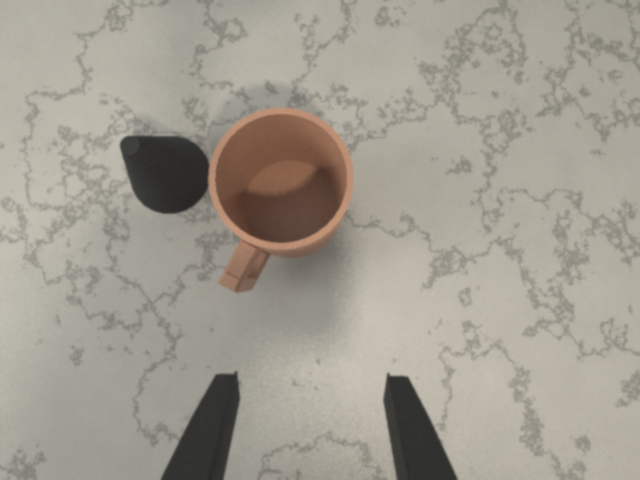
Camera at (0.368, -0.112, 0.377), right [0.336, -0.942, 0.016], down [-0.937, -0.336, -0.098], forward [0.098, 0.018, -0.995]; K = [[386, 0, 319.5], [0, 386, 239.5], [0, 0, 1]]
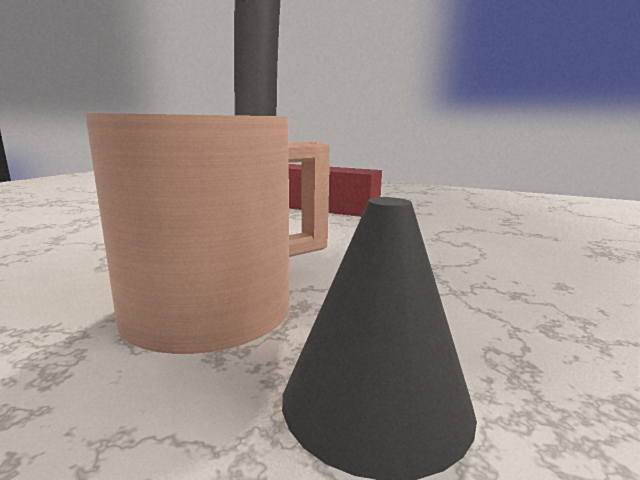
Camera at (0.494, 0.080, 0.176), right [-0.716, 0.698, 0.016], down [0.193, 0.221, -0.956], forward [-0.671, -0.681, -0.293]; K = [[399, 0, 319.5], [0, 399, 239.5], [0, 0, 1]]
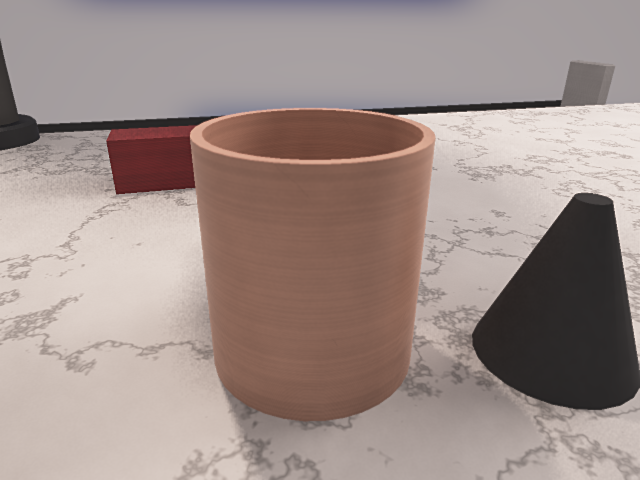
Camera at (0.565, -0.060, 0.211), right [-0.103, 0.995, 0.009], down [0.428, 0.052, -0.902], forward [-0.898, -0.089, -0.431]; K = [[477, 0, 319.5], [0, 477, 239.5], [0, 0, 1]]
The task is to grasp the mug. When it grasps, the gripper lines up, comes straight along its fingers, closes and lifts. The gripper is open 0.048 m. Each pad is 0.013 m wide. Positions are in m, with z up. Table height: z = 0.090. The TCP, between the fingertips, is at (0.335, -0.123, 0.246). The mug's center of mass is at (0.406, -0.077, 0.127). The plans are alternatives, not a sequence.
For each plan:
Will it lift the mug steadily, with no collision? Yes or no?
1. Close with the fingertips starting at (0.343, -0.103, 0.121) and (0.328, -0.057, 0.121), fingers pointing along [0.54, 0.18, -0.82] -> No
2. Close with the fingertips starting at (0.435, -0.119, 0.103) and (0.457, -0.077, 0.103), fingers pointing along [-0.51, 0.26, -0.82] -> No
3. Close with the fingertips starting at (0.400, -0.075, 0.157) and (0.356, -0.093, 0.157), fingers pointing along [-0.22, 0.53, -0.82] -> Yes
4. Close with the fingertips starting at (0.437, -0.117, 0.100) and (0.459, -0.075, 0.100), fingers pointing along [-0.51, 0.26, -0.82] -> No
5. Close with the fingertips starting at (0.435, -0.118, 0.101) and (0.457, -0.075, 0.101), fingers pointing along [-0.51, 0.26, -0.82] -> No
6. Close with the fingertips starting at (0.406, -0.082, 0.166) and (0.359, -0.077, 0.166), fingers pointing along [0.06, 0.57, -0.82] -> Yes
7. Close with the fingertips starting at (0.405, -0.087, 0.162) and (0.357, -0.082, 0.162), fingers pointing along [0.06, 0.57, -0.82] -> Yes
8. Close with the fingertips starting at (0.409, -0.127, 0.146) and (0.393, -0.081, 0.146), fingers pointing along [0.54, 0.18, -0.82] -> No
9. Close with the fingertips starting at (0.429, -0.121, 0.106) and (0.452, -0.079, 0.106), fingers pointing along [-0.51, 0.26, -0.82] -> No
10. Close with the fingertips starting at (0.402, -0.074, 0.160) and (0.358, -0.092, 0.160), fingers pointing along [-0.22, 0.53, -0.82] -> Yes
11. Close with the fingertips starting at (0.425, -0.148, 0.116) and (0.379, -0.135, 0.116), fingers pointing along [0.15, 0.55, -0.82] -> No
